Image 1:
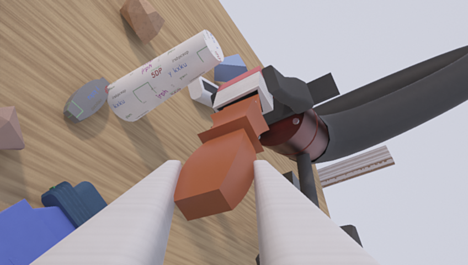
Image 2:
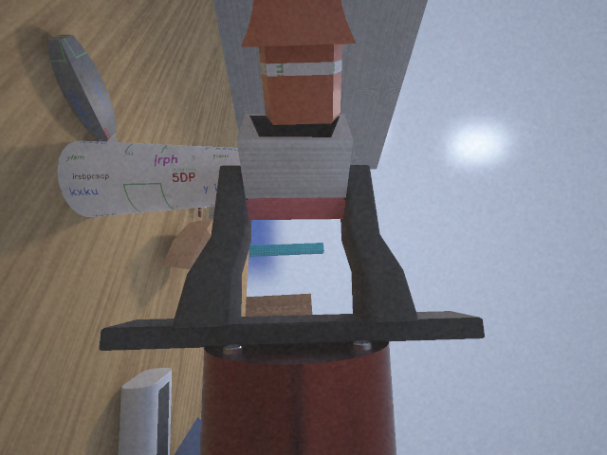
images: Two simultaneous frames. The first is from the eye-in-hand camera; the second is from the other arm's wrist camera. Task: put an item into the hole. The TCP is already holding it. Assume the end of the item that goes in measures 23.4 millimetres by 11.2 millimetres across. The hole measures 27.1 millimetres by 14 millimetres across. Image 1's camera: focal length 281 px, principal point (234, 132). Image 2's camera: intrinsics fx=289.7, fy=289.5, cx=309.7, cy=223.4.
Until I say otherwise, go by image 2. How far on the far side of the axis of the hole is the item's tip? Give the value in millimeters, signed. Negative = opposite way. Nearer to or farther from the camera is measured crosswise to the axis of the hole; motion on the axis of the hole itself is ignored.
0.4

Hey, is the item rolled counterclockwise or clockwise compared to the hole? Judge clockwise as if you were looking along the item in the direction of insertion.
Clockwise

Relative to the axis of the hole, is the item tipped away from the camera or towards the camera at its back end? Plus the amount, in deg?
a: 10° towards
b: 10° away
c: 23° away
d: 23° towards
b

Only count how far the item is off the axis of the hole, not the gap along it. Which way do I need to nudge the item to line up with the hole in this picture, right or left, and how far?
Left, 2.2 mm

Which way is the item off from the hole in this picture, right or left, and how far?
Right, 2.2 mm

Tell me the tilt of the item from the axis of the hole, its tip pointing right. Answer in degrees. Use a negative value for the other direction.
2

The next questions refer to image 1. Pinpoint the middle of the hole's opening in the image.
(242, 109)

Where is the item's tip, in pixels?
(245, 108)

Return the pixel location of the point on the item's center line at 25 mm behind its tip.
(237, 127)

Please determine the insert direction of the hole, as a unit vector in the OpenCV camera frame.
[0.09, -0.59, 0.80]

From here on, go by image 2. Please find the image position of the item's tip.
(302, 120)

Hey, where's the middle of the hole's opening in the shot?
(295, 125)

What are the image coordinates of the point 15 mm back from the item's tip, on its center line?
(300, 62)

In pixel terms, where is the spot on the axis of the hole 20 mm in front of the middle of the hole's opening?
(294, 49)

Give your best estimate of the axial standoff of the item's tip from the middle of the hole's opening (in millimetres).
1.6

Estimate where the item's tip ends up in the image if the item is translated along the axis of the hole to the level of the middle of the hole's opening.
(302, 125)

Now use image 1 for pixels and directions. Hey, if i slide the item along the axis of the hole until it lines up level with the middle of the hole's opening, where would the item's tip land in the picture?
(245, 107)

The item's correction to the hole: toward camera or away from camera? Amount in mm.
Away from camera, 1.5 mm.

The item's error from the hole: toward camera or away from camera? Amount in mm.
Toward camera, 1.5 mm.
